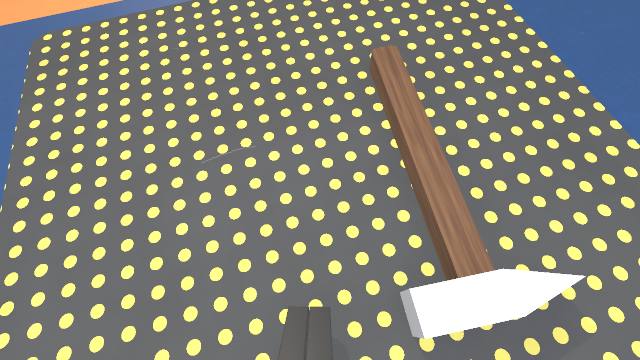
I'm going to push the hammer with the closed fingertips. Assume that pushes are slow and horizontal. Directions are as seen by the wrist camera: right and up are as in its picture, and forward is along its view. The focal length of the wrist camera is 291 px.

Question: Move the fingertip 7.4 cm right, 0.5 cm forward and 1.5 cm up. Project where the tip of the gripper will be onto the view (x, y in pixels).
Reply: (459, 279)

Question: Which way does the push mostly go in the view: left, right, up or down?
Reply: right

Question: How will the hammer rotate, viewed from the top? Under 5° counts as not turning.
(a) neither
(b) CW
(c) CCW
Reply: a
